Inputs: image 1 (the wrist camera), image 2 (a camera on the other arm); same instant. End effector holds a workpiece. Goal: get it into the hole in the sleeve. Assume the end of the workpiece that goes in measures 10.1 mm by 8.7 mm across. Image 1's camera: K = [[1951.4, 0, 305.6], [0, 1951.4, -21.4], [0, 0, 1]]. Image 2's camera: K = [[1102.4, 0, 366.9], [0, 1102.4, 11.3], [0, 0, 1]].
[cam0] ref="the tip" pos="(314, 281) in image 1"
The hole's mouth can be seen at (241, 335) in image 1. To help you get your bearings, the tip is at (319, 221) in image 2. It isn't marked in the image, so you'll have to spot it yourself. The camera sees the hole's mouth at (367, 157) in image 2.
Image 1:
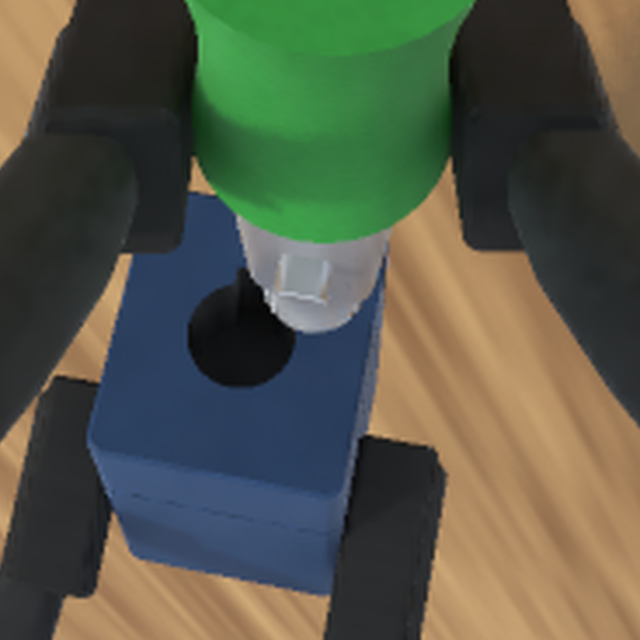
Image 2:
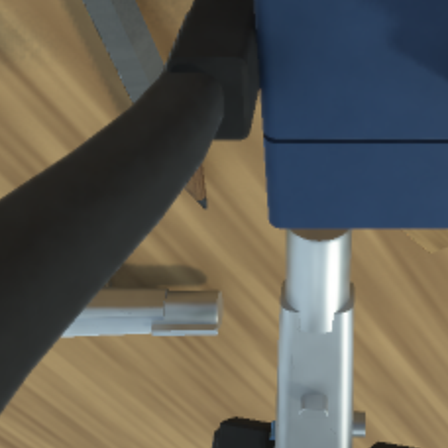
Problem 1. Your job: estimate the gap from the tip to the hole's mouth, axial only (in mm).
12.5 mm
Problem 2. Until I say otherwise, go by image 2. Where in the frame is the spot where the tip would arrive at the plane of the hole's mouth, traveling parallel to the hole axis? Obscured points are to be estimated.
(316, 148)
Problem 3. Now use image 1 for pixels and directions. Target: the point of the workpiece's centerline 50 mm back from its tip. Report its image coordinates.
(321, 111)
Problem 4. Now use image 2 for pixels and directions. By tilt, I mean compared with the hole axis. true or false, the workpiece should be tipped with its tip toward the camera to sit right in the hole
true
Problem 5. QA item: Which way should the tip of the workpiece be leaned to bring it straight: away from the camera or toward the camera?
The tip should be leaned 7.8° toward the camera.
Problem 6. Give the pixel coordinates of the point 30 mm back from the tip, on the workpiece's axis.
(315, 395)
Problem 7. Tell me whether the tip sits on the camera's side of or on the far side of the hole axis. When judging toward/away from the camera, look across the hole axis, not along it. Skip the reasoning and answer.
Far side
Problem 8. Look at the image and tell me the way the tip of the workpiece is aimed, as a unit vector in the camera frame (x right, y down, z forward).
[0.04, -0.91, -0.42]
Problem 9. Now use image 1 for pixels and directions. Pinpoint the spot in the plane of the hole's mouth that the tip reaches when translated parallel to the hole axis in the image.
(314, 329)
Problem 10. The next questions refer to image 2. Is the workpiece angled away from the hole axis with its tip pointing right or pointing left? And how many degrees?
Right, 2.4 deg
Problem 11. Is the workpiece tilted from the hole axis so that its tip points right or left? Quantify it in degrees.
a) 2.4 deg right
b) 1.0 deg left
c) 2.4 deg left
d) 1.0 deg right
a
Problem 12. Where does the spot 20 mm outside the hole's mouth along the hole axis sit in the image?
(367, 272)
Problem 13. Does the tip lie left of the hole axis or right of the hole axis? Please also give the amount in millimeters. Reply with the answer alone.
Left, 6.3 mm
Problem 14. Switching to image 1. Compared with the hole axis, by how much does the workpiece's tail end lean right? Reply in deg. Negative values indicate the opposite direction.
+0.1
